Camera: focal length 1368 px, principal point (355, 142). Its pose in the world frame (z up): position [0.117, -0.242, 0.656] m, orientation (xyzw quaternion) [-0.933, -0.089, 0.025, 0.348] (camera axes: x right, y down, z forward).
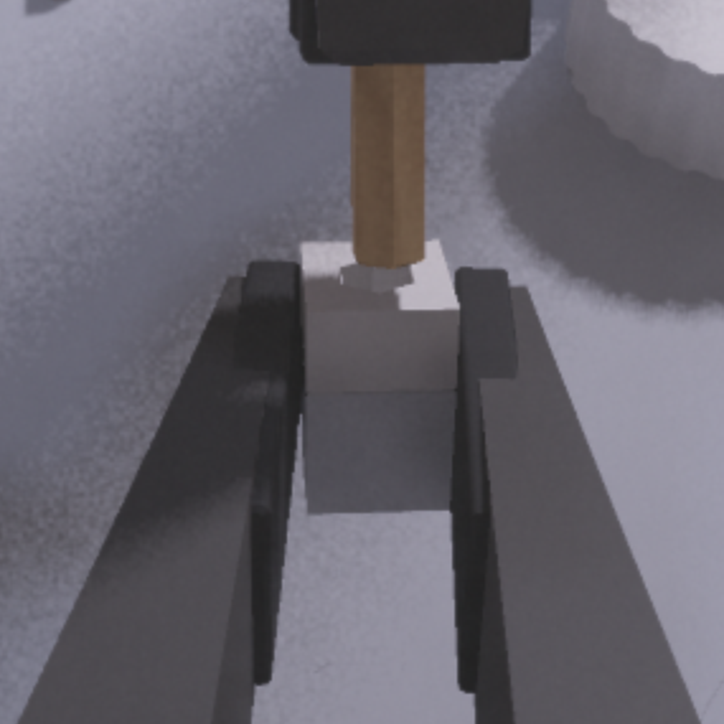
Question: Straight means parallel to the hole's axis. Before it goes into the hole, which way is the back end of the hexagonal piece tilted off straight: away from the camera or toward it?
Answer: The back end is tilted 8° away from the camera.
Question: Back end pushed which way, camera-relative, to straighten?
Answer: Toward the camera.
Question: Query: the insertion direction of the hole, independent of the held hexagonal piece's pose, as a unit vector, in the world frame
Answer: [0.09, -0.47, -0.88]
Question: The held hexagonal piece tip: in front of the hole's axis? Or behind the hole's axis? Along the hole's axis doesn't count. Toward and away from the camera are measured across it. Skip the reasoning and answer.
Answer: In front
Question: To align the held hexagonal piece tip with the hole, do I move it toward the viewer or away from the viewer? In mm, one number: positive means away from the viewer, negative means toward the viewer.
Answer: 4.4
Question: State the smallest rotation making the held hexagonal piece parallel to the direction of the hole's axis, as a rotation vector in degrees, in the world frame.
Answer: [7, 2, -1]
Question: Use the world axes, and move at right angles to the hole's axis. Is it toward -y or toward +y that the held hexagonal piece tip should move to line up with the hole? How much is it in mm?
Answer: 3.7 mm +y
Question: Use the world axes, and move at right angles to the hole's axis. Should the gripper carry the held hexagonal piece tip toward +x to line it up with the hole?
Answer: No
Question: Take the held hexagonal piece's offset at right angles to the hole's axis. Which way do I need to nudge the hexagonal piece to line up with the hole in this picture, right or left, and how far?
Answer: Left, 1.2 mm
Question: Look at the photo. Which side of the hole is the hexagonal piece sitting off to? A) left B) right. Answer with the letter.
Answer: B
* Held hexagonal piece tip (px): (387, 259)
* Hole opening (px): (376, 274)
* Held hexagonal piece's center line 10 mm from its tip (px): (387, 162)
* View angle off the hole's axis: 64 degrees
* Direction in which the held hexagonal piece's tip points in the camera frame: [0.01, 0.98, 0.22]
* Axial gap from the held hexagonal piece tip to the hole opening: 3.9 mm
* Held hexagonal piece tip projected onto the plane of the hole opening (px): (387, 293)
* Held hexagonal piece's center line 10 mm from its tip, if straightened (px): (390, 166)
